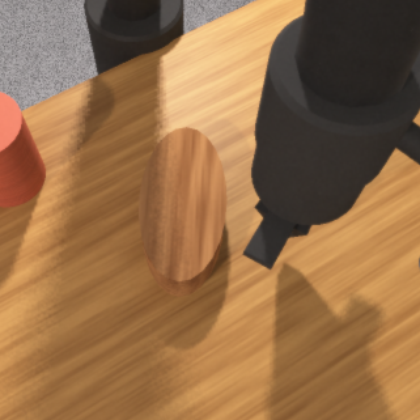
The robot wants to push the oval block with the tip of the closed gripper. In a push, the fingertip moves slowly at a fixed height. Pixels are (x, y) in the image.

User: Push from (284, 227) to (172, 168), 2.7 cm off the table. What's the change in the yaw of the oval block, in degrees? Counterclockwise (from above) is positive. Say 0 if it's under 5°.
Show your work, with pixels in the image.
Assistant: In the image, it goes mostly left.
The center of mass is at (183, 209). Projected to the push's height, it's at (183, 204).
The push's line passes above the center of mass.
Pushing left, above the center of mass, turns it counterclockwise.
Answer: 41
